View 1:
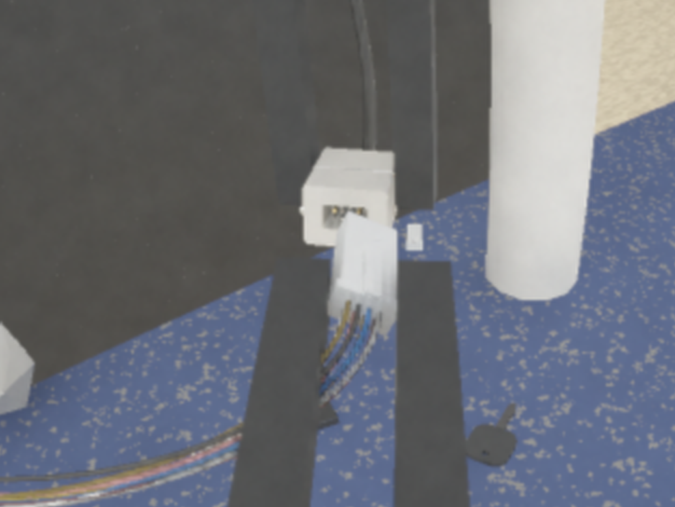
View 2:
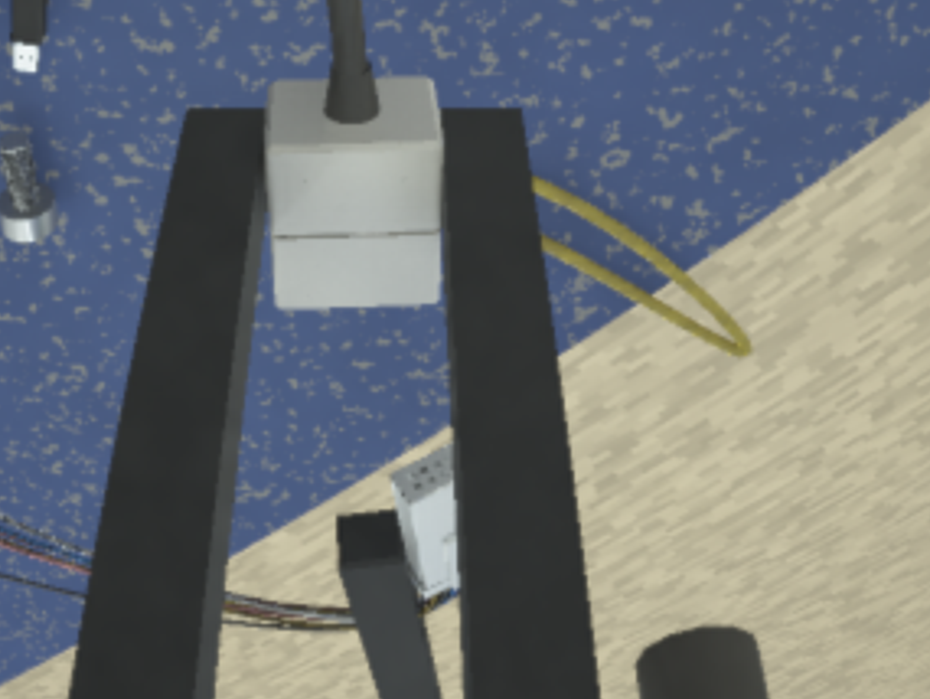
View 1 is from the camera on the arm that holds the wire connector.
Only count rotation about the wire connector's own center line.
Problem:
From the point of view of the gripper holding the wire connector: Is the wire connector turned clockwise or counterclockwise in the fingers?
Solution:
Clockwise
